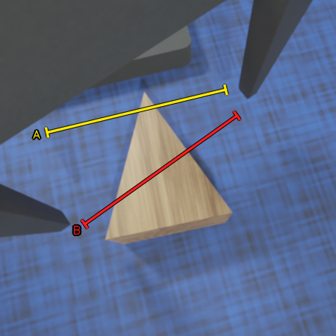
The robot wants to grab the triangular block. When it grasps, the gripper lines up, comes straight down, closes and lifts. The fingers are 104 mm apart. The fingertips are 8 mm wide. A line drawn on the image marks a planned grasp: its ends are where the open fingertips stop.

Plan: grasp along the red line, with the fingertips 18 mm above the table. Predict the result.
It's held firmly, and lifts cleanly.
